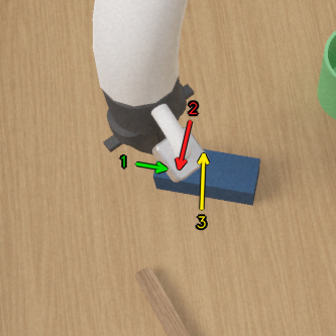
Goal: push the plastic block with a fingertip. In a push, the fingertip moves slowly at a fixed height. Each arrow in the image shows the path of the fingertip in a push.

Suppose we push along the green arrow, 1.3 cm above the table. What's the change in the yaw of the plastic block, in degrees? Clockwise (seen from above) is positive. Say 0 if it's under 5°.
0

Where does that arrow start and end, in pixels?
From (137, 163) to (165, 168)
